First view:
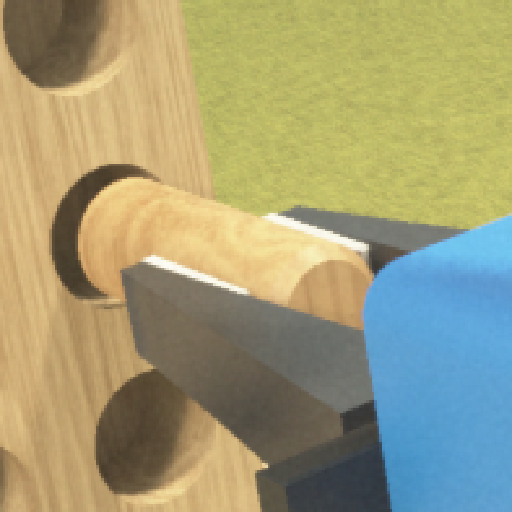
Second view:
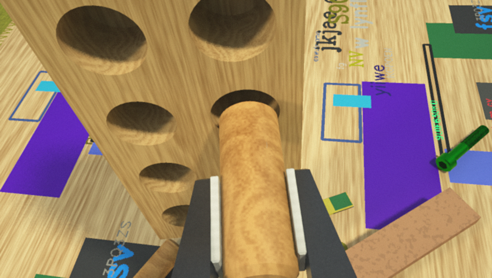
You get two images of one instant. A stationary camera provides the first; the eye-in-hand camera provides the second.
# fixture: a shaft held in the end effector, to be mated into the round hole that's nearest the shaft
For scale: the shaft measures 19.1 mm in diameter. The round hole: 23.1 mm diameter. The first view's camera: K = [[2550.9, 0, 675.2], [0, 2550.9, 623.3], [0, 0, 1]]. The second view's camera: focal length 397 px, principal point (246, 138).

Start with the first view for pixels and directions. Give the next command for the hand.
It's lined up and straight, so push it straight in.
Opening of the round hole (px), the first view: (115, 236)
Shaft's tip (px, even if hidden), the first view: (124, 236)
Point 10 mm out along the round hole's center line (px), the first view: (150, 249)
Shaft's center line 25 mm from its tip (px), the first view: (214, 269)
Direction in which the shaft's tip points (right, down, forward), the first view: [-0.68, -0.30, 0.67]
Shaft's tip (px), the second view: (248, 116)
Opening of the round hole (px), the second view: (245, 113)
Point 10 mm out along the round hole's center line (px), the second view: (247, 137)
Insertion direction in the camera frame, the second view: [-0.06, -0.79, 0.60]
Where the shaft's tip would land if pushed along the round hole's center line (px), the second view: (247, 113)
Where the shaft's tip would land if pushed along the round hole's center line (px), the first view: (120, 234)
